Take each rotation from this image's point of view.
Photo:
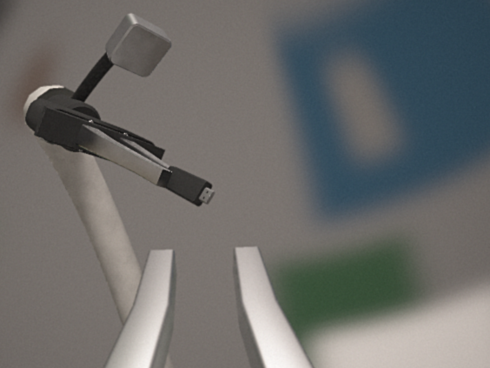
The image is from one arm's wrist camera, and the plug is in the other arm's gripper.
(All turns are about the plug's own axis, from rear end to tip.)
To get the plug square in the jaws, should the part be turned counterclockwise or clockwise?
Counterclockwise
